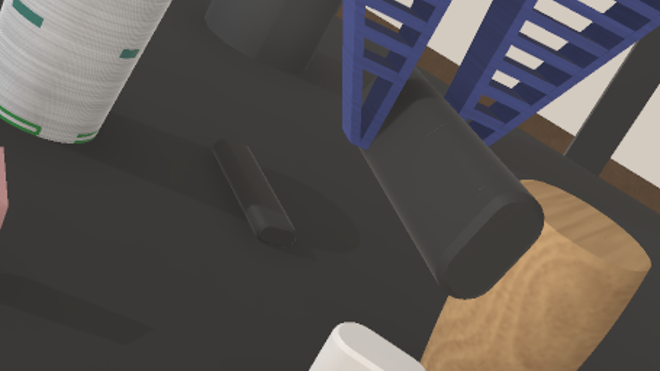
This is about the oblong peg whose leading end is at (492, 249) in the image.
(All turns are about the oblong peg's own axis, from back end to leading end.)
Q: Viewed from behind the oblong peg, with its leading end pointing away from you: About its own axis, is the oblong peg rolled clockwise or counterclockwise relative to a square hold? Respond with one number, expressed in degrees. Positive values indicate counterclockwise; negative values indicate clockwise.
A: 15
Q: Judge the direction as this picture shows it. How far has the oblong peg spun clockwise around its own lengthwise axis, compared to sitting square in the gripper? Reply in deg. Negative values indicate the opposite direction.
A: 15
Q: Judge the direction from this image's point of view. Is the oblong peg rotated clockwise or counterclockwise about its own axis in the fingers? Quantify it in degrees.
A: 15° clockwise
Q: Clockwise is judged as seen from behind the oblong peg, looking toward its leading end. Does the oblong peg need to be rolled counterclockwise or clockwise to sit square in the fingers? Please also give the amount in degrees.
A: 15° clockwise
